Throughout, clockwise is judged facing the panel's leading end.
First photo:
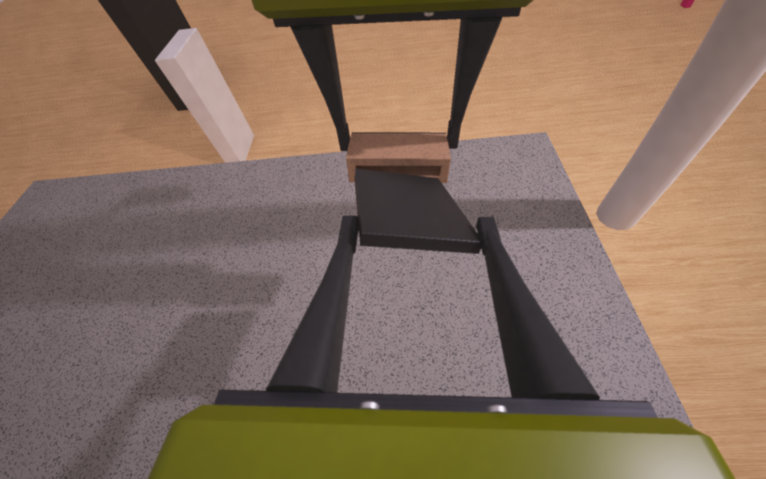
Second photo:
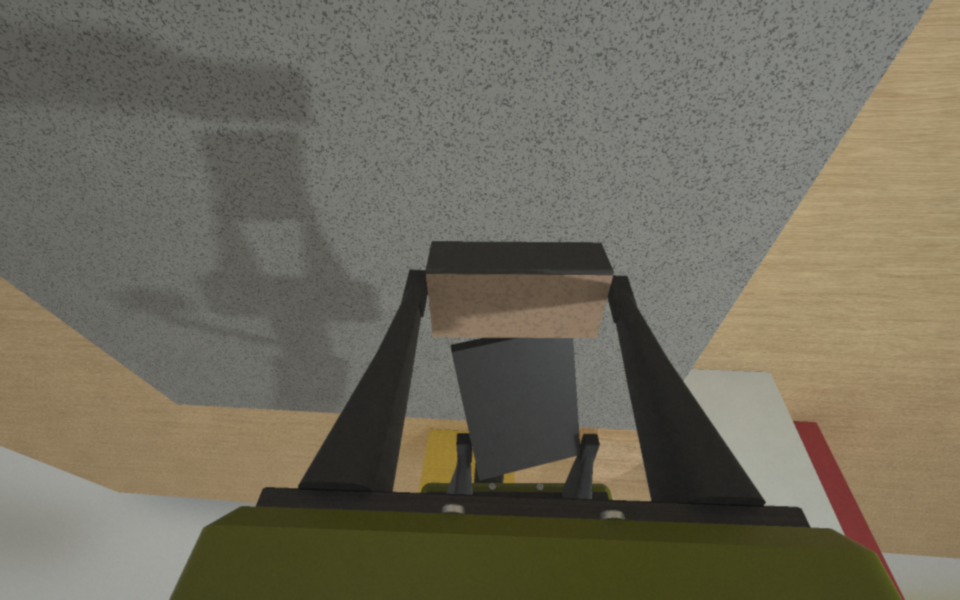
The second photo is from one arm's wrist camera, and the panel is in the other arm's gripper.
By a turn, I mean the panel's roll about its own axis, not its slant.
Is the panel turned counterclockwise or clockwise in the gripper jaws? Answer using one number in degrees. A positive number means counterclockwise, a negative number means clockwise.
+10
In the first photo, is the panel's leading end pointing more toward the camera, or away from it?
away
